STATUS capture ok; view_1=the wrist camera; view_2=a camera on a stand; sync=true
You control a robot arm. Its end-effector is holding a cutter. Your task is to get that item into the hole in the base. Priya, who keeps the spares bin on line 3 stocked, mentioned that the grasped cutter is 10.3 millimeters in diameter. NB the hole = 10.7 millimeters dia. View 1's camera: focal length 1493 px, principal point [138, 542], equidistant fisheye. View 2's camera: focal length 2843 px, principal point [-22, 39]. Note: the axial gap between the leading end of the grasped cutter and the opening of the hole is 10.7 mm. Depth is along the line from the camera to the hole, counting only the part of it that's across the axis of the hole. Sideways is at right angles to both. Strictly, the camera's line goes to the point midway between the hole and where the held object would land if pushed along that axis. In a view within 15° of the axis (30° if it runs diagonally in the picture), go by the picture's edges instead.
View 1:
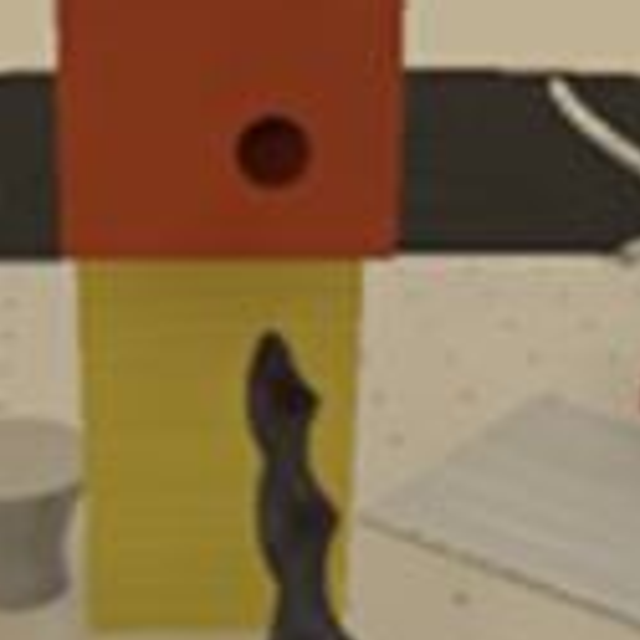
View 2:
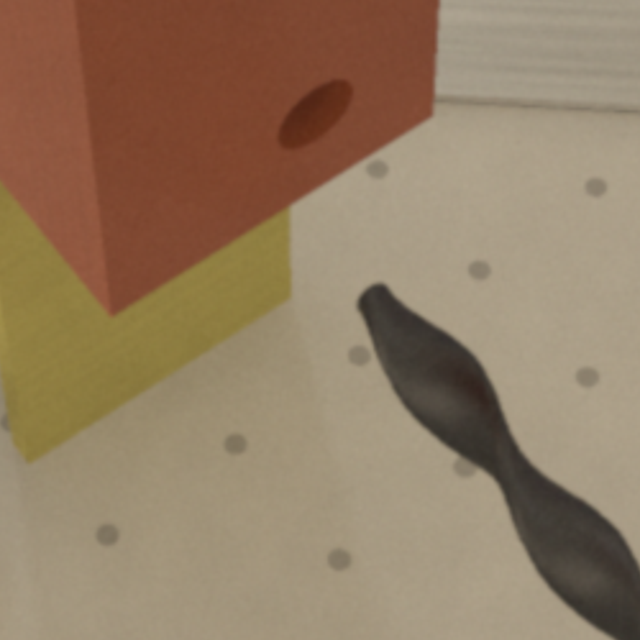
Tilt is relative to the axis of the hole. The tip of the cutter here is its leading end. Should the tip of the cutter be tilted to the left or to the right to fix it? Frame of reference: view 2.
The tip should be tilted to the left.
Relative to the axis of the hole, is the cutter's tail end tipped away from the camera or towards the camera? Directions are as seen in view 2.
away
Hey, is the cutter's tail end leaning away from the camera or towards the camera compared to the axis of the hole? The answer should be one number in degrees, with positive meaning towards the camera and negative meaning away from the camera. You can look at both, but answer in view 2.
-6
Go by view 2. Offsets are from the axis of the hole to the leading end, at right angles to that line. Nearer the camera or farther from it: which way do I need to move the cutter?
Nearer the camera.
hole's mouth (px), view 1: [273, 152]
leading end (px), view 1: [277, 360]
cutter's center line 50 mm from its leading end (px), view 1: [307, 588]
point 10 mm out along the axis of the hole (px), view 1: [279, 172]
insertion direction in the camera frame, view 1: [0.01, -0.50, 0.86]
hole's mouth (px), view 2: [315, 114]
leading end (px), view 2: [373, 299]
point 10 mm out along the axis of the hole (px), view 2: [369, 173]
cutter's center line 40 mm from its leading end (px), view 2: [588, 565]
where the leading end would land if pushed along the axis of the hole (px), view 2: [318, 237]
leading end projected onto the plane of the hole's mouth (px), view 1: [272, 331]
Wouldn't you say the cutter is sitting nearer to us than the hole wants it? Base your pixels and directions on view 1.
No
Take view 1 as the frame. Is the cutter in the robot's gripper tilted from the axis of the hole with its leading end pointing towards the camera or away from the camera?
towards
